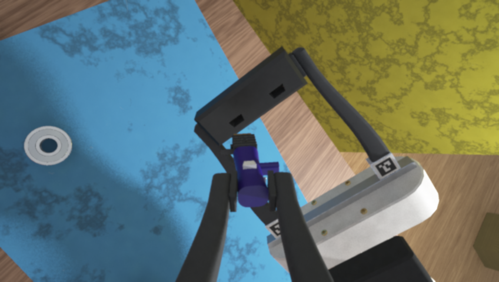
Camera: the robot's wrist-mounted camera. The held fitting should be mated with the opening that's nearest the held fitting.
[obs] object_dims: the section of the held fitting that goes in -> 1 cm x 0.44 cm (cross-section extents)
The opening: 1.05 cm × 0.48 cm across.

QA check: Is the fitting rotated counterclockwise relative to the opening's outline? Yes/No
No
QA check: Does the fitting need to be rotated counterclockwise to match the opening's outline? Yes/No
Yes
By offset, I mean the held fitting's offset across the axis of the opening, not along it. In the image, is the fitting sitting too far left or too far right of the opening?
Right
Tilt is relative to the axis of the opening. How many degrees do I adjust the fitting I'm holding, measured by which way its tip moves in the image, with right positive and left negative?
4°
